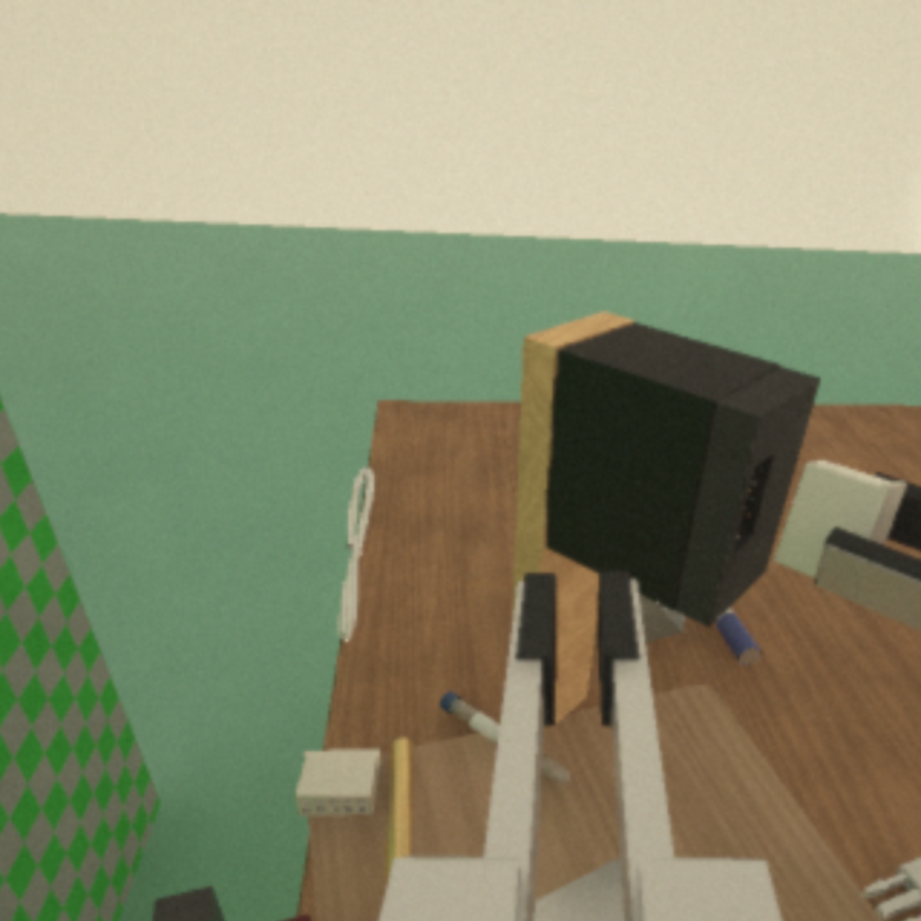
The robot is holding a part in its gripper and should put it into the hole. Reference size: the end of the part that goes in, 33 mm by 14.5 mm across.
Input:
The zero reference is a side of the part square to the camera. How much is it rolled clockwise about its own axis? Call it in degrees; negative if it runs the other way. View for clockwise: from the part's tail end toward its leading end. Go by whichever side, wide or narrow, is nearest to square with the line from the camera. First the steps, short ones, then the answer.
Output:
Across its leading end, its midline runs from [783, 559] to [816, 460]
Square to the camera, that would run from [778, 559] to [821, 461]
So it's rolled about 12° counterclockwise
Answer: -12

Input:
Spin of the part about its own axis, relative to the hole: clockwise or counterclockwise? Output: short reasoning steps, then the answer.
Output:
Across its leading end, its midline runs from [783, 559] to [816, 460]
Matched to the hole, that would run from [790, 556] to [809, 463]
So it's rolled about 16° clockwise
Answer: clockwise

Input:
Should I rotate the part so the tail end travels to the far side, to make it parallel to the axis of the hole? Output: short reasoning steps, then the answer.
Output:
If it were straight, the part would be seen about 76° from end-on
It's seen about 68° from end-on
Its tail end leans 76 - 68 = 8° to the near side, so its leading end points to the far side
Answer: yes

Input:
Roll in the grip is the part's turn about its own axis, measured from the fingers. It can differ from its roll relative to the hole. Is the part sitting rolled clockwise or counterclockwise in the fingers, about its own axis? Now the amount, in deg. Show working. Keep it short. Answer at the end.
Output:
Across its leading end, its midline runs from [783, 559] to [816, 460]
Square in the fingers, that would run from [795, 551] to [803, 467]
So it's rolled about 28° clockwise
Answer: 28° clockwise

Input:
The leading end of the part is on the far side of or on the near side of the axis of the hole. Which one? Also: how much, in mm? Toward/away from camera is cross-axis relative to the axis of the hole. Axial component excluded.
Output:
Hard to tell from this view: somewhere between 13.0 mm to the near side and 1.0 mm to the far side. I'd look again from closer, or from another side.

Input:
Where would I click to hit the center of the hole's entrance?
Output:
[753, 505]

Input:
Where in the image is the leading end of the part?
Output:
[799, 511]

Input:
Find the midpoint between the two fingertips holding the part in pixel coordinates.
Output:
[845, 526]

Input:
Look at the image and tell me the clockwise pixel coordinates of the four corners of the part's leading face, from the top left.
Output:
[806, 461], [826, 460], [793, 556], [772, 562]

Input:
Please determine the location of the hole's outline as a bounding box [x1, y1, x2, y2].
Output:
[732, 452, 774, 555]

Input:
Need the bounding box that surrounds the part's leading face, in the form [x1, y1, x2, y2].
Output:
[772, 460, 826, 562]

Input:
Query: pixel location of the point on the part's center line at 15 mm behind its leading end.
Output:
[844, 528]

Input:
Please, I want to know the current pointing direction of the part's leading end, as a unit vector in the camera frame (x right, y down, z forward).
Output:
[-0.70, -0.38, 0.60]

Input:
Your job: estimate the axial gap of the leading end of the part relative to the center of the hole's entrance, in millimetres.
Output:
16.7

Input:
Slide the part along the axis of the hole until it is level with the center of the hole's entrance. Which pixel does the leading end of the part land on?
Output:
[751, 492]

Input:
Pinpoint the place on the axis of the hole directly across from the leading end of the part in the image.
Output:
[799, 523]

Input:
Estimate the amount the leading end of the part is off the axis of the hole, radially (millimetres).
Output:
7.9
